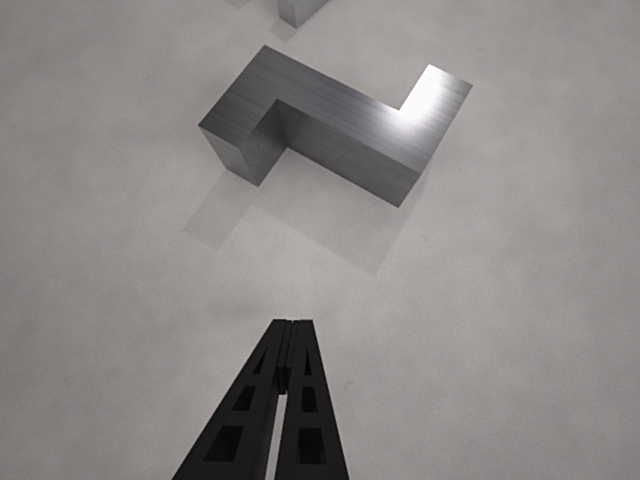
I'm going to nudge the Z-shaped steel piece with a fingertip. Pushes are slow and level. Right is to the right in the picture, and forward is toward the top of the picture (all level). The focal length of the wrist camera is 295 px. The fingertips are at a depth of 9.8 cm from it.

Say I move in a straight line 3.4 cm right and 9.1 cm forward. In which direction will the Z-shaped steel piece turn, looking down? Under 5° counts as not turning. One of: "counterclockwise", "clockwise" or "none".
counterclockwise
